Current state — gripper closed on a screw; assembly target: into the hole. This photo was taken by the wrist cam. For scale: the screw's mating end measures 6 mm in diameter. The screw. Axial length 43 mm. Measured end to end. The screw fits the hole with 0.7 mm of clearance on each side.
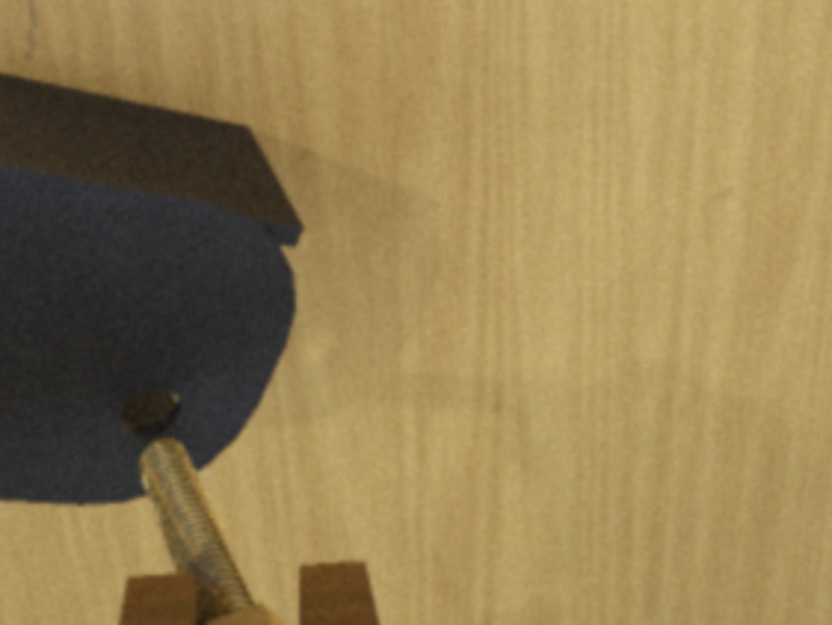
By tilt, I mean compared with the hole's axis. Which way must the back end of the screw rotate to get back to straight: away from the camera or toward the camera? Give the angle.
Away from the camera, 18.6°
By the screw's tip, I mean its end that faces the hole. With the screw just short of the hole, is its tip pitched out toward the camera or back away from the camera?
Back away from the camera
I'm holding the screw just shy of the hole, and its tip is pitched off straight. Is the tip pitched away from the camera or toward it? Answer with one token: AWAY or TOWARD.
AWAY
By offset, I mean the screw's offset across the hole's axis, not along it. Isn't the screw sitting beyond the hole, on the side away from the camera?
Yes
